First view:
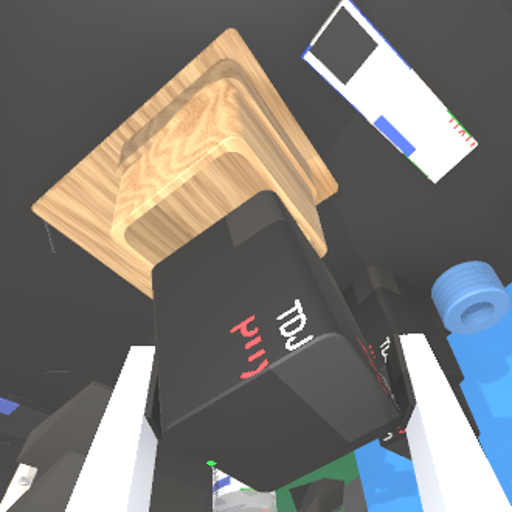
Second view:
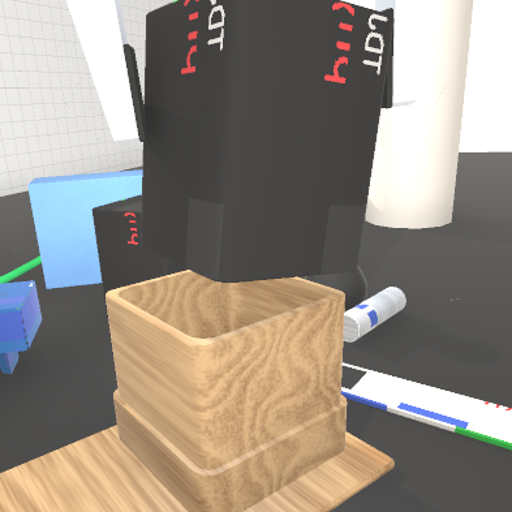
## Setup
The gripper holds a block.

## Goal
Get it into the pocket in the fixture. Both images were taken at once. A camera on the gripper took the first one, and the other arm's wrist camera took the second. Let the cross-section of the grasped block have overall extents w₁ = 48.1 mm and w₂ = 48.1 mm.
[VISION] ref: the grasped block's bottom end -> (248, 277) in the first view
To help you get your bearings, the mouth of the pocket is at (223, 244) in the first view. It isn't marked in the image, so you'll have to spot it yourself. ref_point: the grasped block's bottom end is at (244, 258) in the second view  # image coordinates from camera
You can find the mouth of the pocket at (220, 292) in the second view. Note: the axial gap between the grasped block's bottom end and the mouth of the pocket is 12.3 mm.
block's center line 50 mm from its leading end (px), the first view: (281, 387)
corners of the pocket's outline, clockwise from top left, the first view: (116, 235), (234, 143), (321, 252), (216, 315)
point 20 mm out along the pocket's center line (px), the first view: (225, 282)
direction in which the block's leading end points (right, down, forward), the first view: [-0.22, -0.71, 0.67]
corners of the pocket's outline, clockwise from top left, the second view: (111, 292), (234, 259), (338, 293), (200, 342)
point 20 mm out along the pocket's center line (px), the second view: (217, 229)
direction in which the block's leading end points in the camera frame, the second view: [-0.06, 0.96, 0.29]
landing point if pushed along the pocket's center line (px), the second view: (246, 297)
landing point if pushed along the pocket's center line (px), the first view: (246, 255)
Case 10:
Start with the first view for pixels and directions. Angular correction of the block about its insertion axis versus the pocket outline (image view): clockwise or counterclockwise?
counterclockwise
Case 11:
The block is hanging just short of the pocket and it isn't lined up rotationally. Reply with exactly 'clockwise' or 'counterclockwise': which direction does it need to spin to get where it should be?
counterclockwise
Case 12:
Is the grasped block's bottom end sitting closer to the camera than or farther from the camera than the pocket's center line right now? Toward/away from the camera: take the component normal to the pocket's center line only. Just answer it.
farther
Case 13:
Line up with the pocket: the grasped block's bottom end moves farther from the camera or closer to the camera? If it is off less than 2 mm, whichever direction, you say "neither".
closer
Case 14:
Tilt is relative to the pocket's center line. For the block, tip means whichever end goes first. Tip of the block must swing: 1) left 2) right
2
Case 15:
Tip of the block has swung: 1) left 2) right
1
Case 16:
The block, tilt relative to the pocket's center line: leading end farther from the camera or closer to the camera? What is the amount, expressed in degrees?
farther, 5°
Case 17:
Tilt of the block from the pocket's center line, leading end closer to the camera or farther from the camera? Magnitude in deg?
farther, 5°
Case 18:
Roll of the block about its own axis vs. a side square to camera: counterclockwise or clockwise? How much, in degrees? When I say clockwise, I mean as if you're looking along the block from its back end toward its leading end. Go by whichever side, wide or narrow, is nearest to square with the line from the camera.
counterclockwise, 20°
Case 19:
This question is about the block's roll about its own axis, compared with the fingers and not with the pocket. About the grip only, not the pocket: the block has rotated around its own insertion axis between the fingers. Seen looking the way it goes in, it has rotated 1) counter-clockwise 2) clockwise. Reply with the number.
1
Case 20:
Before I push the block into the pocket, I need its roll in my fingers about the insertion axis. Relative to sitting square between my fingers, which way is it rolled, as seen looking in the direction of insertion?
Counterclockwise
